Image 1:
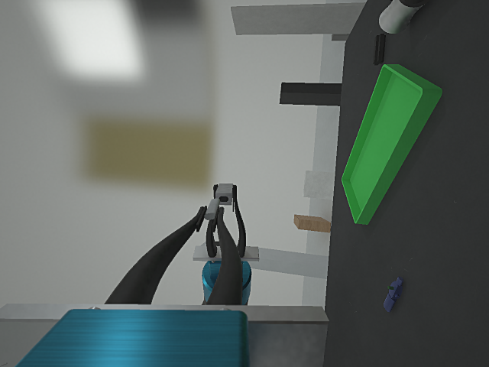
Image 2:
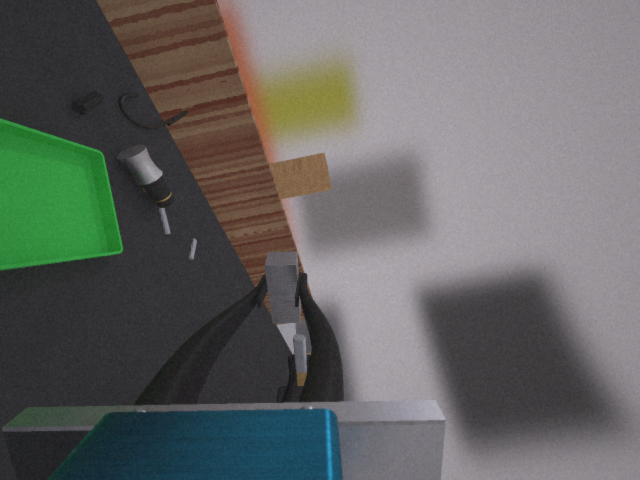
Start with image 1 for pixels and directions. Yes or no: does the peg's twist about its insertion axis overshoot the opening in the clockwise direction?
No

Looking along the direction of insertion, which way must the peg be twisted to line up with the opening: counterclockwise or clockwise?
clockwise

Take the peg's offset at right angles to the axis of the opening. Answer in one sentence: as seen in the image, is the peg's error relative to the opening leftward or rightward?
Its error is leftward.

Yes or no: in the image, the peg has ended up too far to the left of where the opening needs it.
Yes

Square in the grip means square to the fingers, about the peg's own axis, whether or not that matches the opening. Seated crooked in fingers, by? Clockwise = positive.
-10°

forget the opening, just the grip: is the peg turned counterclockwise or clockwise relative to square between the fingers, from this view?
counterclockwise

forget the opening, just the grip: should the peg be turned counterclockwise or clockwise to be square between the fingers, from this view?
clockwise

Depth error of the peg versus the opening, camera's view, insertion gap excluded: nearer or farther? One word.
nearer
